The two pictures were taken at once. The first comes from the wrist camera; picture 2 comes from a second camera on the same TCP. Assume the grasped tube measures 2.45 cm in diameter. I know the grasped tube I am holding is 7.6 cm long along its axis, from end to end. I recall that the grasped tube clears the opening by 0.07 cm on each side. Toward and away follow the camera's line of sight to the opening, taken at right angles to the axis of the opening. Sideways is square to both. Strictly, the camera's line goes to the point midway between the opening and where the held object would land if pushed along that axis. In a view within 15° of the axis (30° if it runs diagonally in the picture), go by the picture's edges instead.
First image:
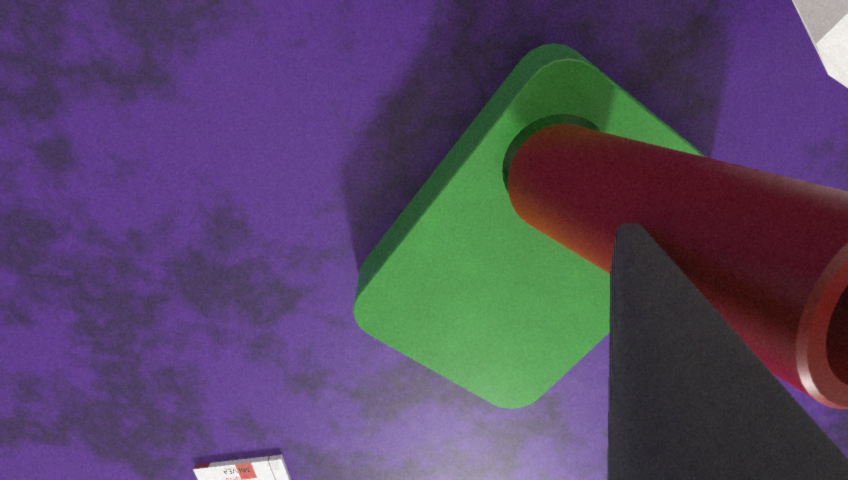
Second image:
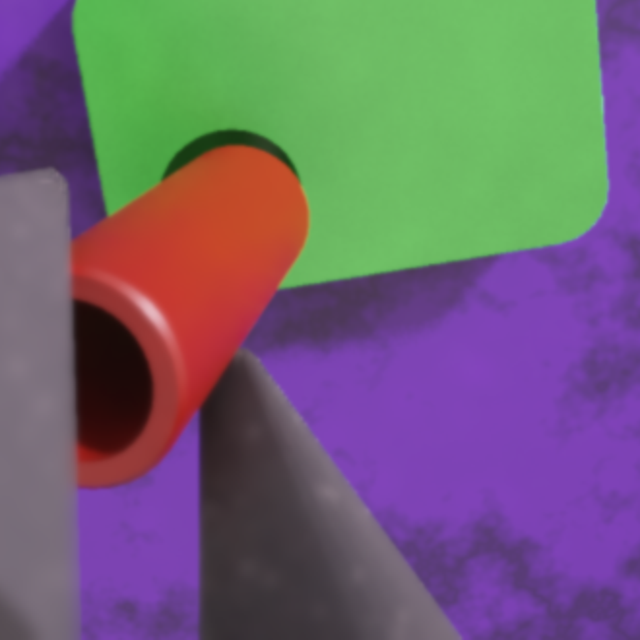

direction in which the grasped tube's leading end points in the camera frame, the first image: [-0.29, -0.30, 0.91]
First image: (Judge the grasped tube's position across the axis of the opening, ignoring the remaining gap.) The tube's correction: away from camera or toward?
Away from the camera.
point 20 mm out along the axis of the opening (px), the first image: (575, 203)
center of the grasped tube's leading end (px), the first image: (557, 178)
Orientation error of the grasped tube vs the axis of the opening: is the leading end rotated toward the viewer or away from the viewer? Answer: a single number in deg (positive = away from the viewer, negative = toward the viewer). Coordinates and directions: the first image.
0
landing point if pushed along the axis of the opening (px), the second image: (234, 204)
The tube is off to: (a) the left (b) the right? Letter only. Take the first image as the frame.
a
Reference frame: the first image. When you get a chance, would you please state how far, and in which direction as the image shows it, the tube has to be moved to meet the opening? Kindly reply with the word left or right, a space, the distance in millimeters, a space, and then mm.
right 1.0 mm
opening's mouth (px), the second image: (230, 199)
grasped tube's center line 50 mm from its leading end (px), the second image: (149, 304)
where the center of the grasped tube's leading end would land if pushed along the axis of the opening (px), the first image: (551, 167)
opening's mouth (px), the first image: (557, 167)
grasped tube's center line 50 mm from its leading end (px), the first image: (718, 245)
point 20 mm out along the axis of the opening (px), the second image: (242, 237)
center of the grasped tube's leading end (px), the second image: (238, 216)
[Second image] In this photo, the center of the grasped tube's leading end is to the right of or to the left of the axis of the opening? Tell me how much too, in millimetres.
right, 0.5 mm
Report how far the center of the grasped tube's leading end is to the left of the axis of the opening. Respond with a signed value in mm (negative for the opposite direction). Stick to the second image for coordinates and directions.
-0.5
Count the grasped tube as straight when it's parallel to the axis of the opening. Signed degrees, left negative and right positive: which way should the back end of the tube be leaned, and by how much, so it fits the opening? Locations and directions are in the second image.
+17°
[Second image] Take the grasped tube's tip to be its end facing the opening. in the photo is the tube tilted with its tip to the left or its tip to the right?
right
